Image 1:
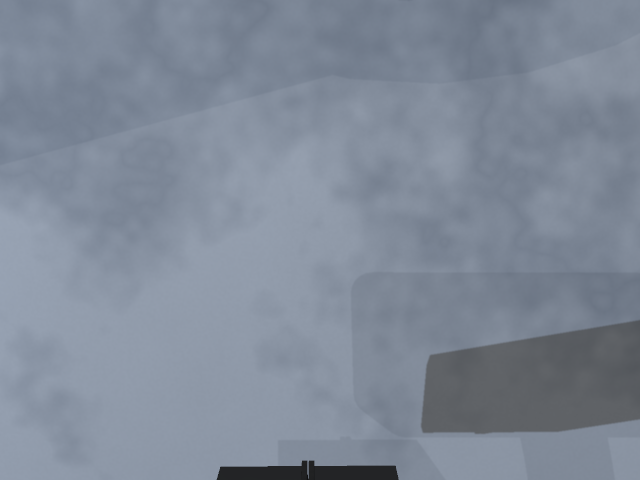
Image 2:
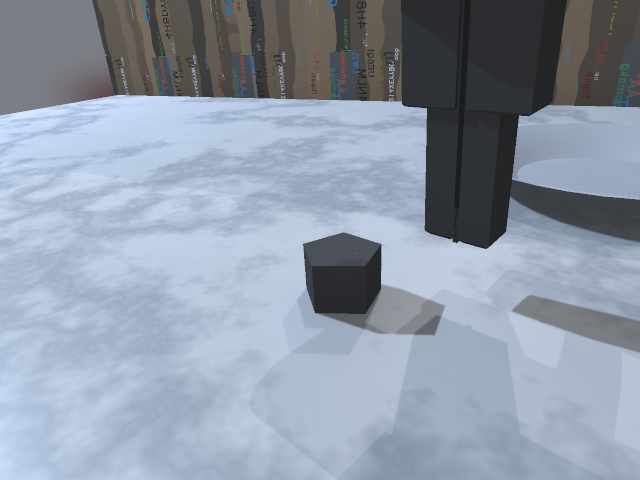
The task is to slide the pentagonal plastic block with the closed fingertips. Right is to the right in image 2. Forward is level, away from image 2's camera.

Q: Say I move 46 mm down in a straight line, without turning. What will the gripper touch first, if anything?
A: The table
